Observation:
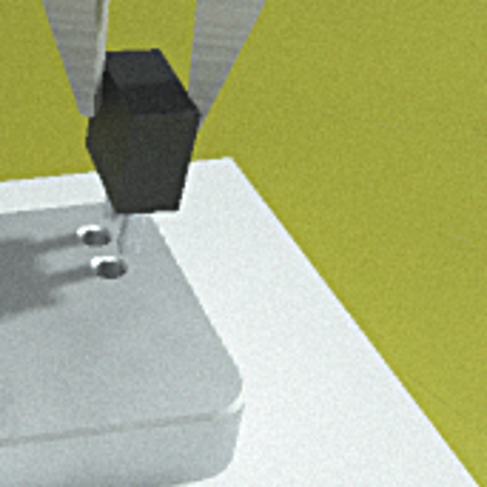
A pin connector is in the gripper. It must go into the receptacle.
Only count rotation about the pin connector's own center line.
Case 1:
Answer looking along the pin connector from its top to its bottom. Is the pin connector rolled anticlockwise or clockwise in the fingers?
Anticlockwise

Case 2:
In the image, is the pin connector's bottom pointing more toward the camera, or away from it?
Away
